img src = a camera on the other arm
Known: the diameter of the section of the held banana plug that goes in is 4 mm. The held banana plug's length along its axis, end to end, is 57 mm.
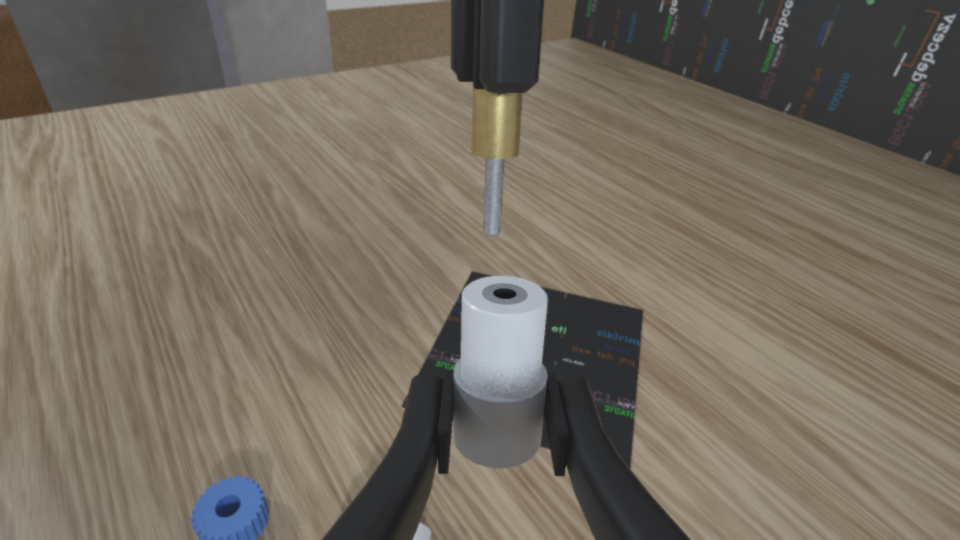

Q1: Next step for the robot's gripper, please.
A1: Move the held banana plug 3 mm to the right and 16 mm toward the viewer. Then push it straight in.
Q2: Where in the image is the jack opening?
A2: (504, 293)
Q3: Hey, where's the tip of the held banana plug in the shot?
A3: (491, 233)
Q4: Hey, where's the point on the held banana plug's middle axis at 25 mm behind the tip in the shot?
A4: (496, 118)
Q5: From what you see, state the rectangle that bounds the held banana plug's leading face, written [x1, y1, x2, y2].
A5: [485, 231, 498, 236]
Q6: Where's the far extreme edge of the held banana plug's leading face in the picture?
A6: (491, 231)
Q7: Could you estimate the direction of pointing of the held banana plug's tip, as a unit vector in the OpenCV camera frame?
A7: [-0.03, 0.90, 0.43]
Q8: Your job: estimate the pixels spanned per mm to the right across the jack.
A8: 5.0
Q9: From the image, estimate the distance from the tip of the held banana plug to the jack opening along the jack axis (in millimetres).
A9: 7 mm
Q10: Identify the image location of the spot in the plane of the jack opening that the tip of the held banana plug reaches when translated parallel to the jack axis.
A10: (490, 261)
